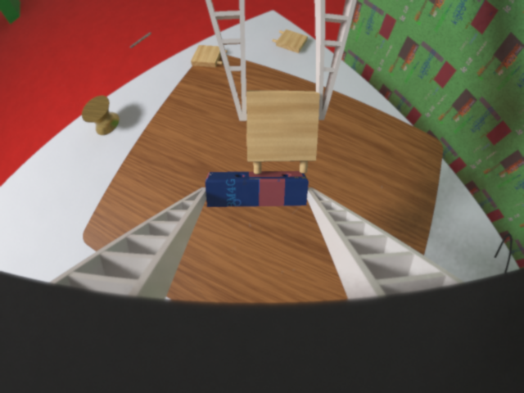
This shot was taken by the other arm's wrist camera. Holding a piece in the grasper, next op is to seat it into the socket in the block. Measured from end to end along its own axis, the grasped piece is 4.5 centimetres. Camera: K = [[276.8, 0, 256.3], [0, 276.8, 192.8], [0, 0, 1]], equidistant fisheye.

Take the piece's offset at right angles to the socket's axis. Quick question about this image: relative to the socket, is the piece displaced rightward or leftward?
It's displaced rightward.
